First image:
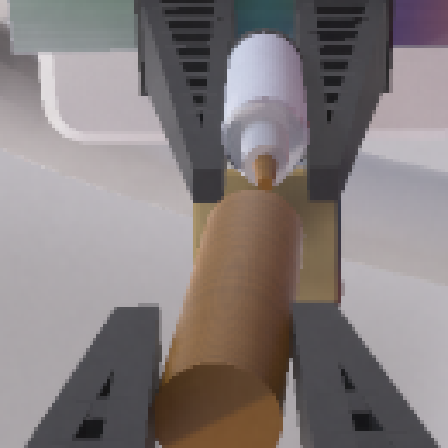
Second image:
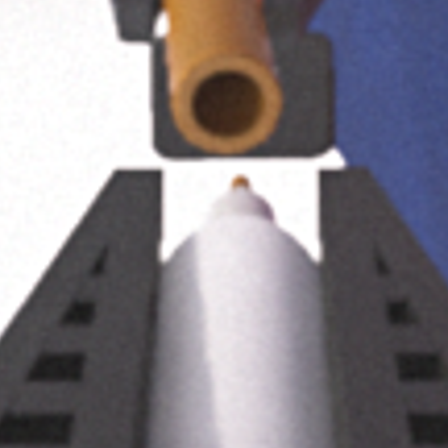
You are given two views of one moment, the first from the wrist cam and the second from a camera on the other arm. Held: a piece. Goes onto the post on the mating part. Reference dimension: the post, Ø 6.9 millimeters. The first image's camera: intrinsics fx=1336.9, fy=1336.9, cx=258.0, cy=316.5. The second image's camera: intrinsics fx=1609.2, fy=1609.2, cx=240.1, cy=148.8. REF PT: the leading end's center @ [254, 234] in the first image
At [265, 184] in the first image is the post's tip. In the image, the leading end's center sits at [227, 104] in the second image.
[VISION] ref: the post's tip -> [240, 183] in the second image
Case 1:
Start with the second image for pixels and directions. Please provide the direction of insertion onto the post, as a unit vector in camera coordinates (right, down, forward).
[0.00, 0.42, -0.91]
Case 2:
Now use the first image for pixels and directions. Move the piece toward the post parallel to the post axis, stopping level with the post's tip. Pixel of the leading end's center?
[255, 161]
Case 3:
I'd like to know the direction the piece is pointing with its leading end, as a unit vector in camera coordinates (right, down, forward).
[0.08, -0.44, 0.90]
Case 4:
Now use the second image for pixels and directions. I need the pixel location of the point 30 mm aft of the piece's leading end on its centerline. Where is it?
[211, 5]
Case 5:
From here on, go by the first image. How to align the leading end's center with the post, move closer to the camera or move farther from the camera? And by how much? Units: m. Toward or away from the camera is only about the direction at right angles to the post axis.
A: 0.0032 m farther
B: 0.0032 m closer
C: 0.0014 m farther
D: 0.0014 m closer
A
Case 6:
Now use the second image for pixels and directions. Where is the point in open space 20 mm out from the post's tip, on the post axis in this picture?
[240, 94]
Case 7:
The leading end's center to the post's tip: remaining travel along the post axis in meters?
0.0250 m
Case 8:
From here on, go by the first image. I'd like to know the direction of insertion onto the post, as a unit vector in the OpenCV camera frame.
[0.00, -0.44, 0.90]
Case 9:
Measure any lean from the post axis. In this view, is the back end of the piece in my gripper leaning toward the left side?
Yes
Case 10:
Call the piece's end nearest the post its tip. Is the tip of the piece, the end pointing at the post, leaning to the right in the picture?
Yes
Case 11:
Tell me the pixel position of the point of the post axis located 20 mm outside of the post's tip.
[266, 243]
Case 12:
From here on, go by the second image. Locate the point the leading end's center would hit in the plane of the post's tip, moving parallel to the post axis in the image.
[225, 215]
